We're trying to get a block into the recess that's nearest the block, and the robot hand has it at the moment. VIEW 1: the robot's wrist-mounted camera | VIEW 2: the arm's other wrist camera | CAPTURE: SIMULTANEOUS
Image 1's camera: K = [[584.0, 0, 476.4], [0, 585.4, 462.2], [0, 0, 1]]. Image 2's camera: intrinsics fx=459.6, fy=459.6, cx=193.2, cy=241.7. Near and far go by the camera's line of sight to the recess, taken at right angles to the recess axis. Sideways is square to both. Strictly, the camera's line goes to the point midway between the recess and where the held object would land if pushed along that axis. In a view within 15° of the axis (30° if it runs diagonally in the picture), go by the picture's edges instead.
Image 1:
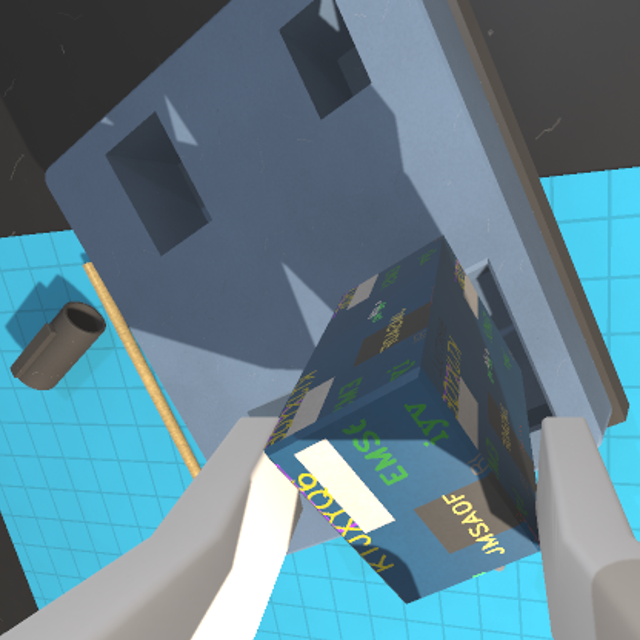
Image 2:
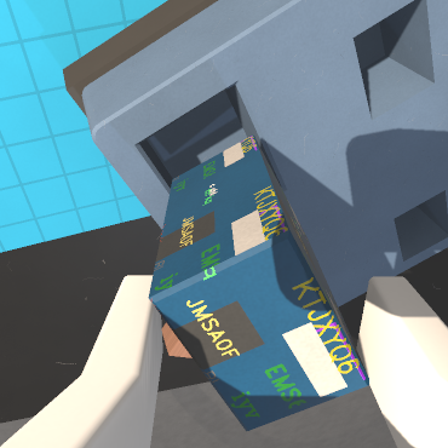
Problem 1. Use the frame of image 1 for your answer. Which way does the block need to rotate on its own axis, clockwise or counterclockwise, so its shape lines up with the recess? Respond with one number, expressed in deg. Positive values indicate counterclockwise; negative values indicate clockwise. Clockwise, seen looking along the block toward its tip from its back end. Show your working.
Across its tip, its midline runs from (393, 355) to (481, 307)
Matched to the recess, that would run from (392, 354) to (482, 308)
So it's rolled about 1° counterclockwise
Final answer: -1

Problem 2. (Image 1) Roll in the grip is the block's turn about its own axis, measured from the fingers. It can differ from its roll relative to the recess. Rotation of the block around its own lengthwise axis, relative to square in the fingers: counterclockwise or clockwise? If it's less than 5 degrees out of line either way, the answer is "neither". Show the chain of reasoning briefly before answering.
Across its tip, its midline runs from (393, 355) to (481, 307)
Square in the fingers, that would run from (384, 332) to (488, 332)
So it's rolled about 29° counterclockwise
Final answer: Counterclockwise

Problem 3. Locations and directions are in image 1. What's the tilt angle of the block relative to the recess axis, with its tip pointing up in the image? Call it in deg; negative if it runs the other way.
+21

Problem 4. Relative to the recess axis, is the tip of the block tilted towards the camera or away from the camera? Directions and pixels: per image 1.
Away
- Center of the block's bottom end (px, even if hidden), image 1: (436, 332)
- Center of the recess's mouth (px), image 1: (467, 367)
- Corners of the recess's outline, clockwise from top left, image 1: (383, 317), (486, 264), (553, 419), (450, 457)
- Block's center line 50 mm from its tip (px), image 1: (421, 437)
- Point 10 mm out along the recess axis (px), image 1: (455, 375)
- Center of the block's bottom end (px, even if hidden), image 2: (241, 208)
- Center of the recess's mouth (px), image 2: (217, 169)
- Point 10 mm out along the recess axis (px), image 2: (227, 185)
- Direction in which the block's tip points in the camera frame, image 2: [0.03, -0.45, 0.89]
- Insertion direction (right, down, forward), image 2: [-0.27, -0.62, 0.73]
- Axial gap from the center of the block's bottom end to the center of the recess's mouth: 8.7 mm
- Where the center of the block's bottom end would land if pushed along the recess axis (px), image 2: (232, 193)
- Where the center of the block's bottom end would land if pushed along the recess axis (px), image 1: (447, 327)
